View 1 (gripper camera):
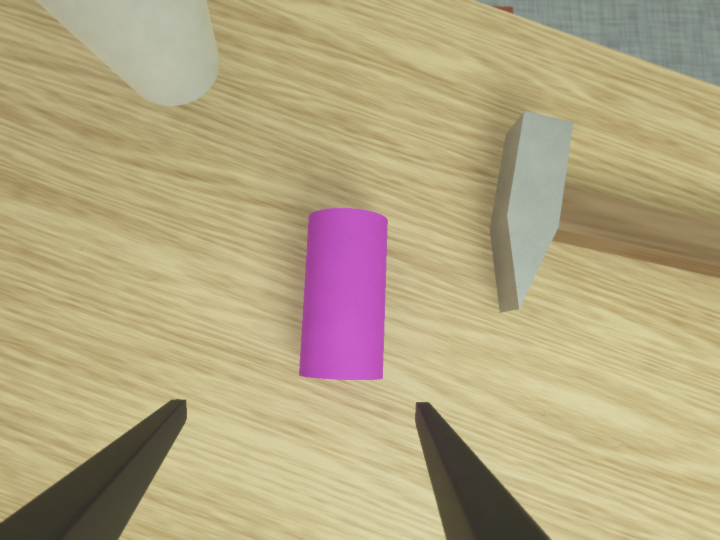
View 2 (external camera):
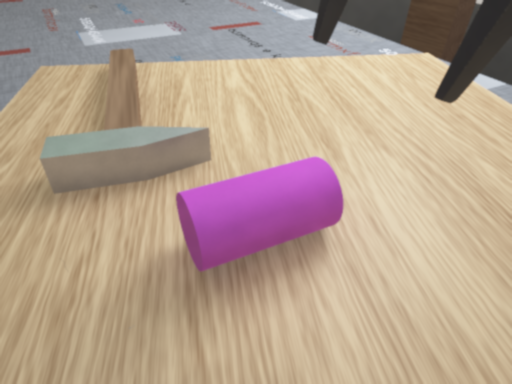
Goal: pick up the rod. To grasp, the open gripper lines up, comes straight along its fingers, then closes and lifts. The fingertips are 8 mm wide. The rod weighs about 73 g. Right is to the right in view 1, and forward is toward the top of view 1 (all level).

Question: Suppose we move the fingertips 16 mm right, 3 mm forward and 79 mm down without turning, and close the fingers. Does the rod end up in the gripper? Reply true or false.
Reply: false

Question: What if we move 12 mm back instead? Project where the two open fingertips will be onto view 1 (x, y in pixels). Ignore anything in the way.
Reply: (183, 451) and (415, 453)

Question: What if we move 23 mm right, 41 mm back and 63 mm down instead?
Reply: (286, 489) and (445, 489)

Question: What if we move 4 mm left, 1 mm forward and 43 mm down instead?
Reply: (214, 389) and (387, 391)

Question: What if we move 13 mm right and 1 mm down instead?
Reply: (233, 408) and (458, 410)

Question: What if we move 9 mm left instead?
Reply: (155, 408) and (384, 411)

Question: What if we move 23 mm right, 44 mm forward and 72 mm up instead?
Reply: (203, 170) and (635, 185)
